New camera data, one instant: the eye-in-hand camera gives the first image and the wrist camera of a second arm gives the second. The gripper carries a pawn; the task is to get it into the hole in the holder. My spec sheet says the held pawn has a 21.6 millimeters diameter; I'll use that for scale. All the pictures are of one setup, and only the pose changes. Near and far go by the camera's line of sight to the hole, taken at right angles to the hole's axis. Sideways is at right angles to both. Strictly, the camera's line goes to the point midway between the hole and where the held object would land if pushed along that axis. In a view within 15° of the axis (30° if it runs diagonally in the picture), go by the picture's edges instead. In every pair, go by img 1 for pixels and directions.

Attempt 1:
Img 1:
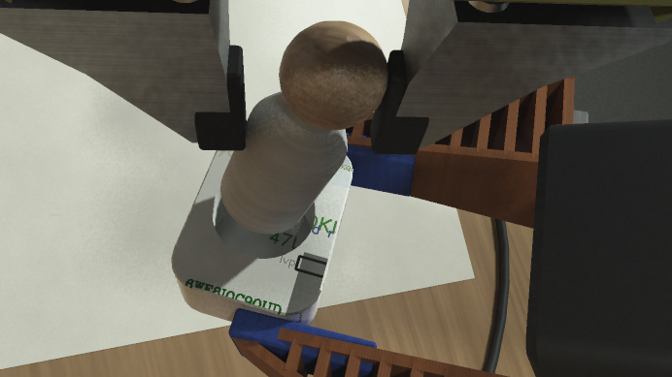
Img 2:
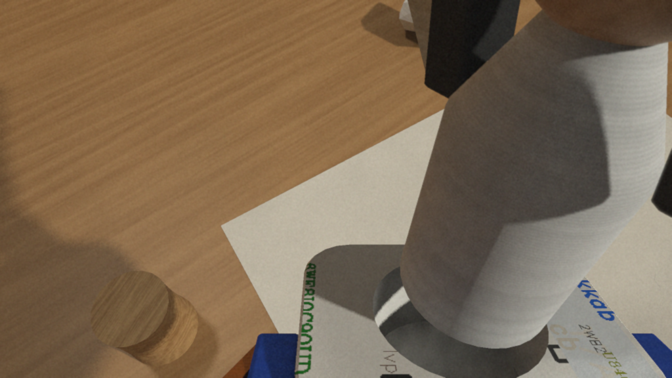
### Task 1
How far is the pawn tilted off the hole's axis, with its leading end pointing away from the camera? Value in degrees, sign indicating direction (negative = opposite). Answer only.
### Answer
1
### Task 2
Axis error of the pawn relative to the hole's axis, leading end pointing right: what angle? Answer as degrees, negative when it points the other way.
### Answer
-16
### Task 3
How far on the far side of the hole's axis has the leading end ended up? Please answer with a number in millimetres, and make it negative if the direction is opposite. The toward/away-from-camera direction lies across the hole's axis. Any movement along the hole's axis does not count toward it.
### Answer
1.7
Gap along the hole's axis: 5.4 mm

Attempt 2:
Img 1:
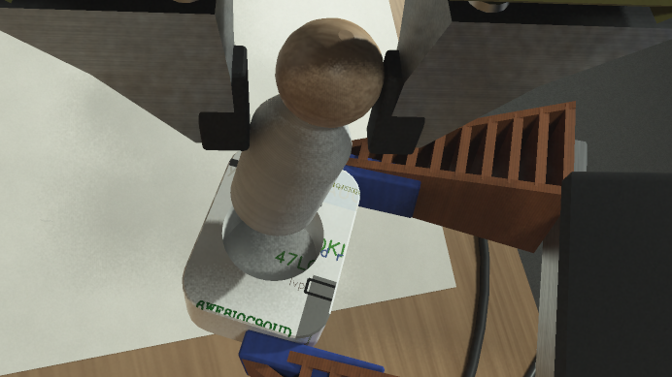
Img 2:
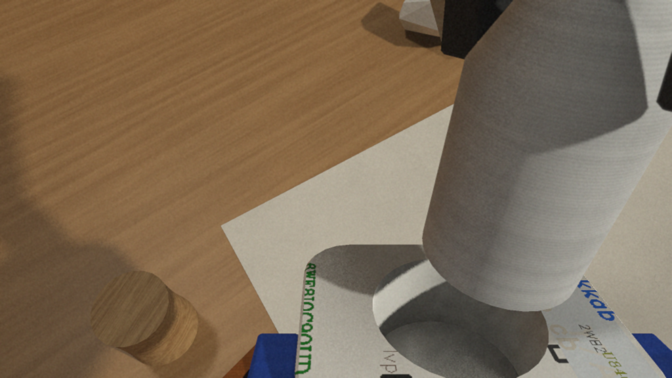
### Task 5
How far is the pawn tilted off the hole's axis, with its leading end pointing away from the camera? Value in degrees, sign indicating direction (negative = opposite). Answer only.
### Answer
-2
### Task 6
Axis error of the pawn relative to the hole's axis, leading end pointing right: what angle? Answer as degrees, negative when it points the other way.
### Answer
-8
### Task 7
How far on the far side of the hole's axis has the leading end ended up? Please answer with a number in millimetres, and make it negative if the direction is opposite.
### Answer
5.1
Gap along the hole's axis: 9.4 mm

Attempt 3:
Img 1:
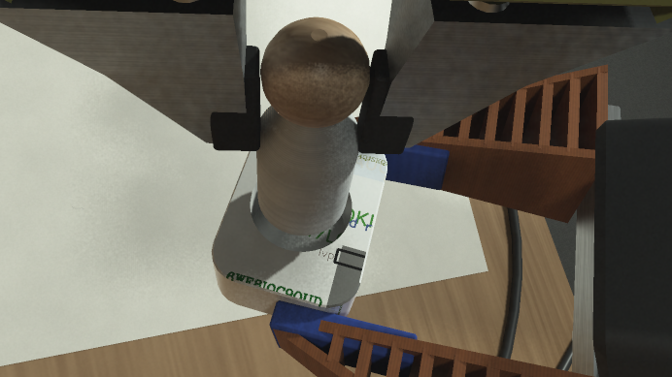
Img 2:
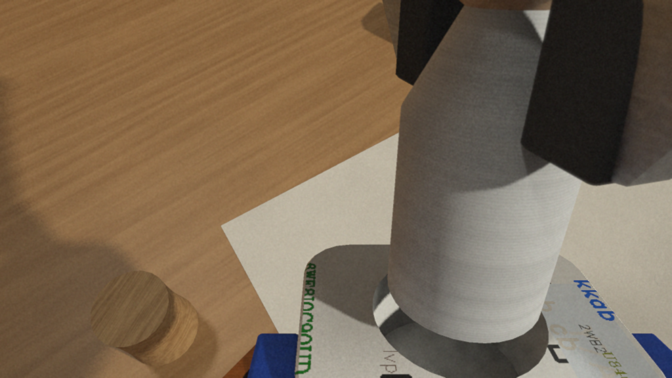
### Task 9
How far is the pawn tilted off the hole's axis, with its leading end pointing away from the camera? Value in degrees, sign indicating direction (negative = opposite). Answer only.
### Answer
0
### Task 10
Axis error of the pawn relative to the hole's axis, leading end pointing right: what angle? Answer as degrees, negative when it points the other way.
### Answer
0
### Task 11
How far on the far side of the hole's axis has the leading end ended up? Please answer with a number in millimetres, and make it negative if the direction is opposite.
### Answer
0.0
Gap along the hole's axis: 4.4 mm

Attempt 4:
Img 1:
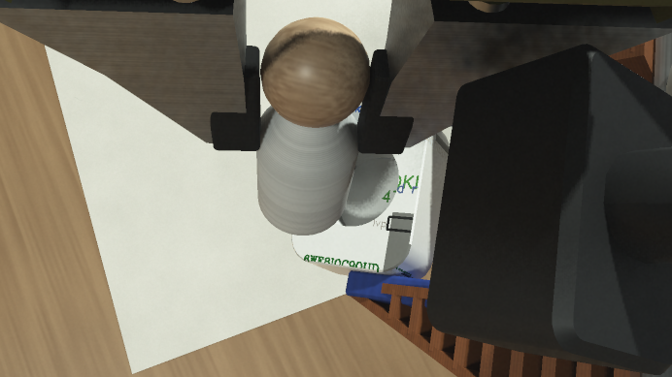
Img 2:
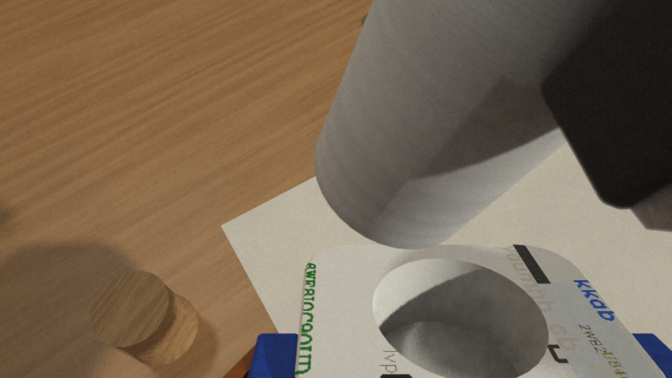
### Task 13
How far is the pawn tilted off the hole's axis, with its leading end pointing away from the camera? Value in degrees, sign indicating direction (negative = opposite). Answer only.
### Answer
22
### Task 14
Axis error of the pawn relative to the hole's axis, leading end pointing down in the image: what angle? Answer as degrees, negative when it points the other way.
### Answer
27
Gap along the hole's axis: 22.2 mm
